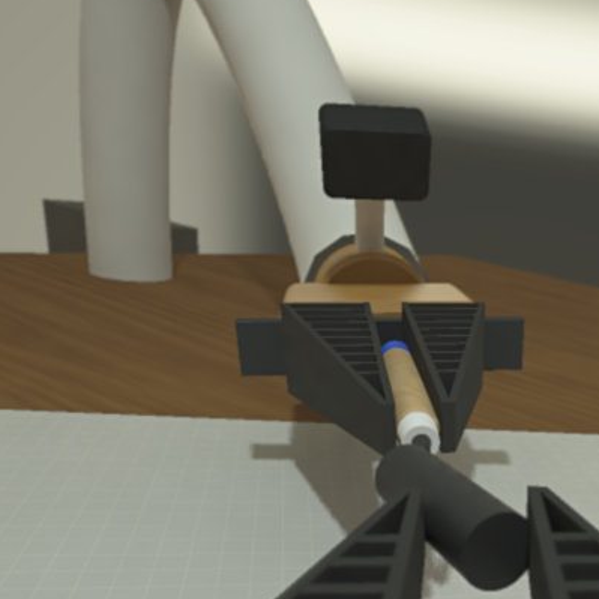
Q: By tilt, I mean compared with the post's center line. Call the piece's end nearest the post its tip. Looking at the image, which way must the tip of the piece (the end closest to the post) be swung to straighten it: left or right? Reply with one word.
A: right

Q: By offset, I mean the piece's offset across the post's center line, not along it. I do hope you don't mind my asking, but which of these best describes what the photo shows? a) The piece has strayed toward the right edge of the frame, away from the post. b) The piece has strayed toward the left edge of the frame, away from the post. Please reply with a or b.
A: b
